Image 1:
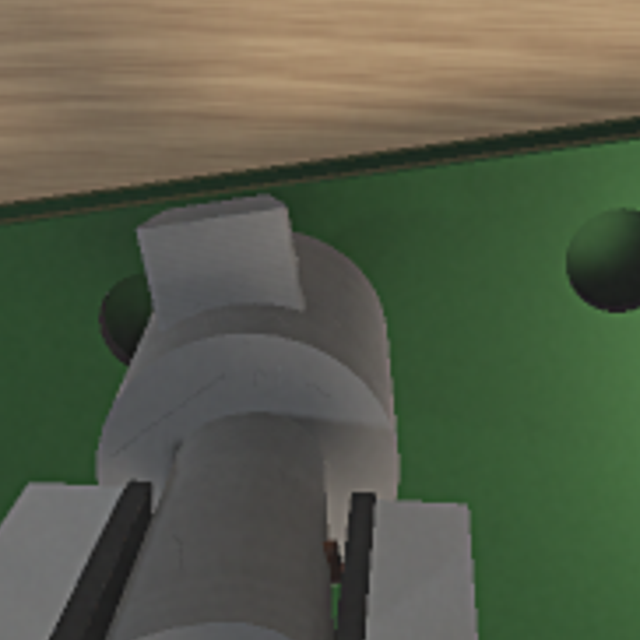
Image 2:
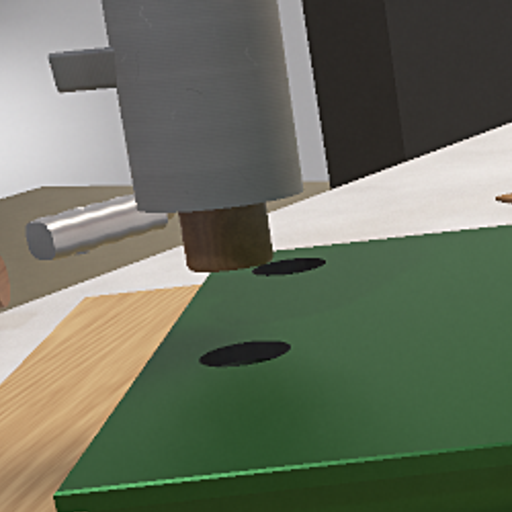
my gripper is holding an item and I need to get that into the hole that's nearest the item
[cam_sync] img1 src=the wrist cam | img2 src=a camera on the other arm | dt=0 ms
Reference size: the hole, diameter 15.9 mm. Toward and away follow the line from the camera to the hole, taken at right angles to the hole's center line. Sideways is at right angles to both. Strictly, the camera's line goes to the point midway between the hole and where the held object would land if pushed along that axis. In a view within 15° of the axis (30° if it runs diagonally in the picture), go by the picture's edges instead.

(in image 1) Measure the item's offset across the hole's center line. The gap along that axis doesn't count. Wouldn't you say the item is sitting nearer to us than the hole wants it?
Yes
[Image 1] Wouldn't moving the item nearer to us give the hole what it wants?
No
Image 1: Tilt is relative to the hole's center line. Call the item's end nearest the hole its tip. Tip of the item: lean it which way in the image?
Right
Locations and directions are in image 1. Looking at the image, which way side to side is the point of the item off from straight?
Left
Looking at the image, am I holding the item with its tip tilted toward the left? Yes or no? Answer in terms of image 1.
Yes
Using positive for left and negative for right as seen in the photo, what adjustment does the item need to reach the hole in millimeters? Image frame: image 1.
+14 mm
